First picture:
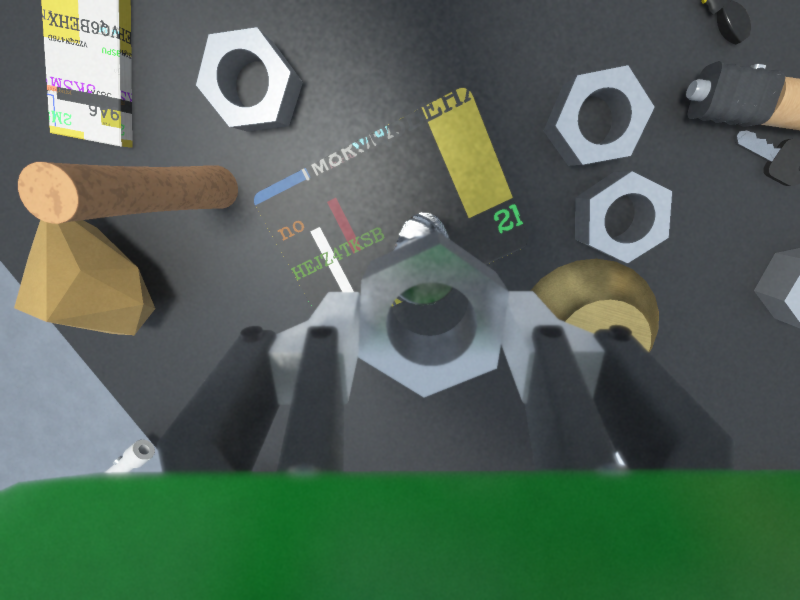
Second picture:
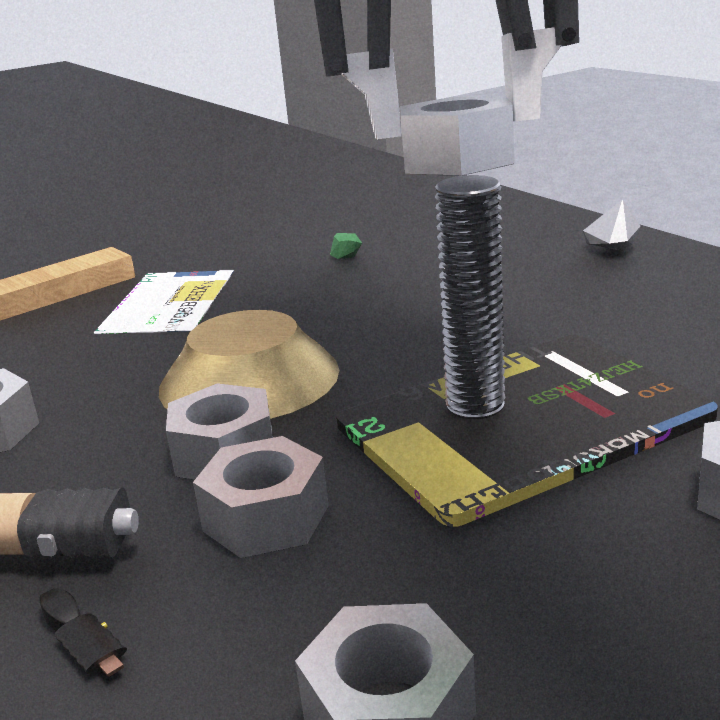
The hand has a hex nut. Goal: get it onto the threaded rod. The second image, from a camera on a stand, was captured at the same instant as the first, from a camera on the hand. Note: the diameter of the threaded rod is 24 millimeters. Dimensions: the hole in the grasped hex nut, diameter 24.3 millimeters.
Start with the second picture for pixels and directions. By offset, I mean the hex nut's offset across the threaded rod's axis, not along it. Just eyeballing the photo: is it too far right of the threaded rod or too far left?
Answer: It's too far left.
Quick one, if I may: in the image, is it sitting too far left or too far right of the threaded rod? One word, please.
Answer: left
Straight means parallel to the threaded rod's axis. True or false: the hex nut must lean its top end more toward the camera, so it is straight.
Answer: True
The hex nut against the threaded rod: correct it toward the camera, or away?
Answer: toward the camera
